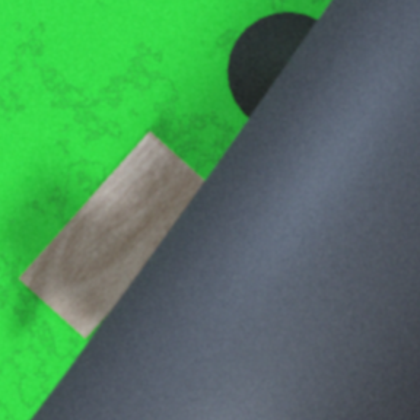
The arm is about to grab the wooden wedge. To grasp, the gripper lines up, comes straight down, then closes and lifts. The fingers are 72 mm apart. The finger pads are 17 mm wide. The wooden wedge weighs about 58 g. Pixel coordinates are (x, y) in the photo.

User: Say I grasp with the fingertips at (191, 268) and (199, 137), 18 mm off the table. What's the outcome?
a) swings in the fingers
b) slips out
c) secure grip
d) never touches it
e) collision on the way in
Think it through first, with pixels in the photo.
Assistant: Way in: clear.
The fingers overlap it by 15 mm from their tips.
They meet a corner or a slope.
That's too steep for friction to hold.
Answer: b
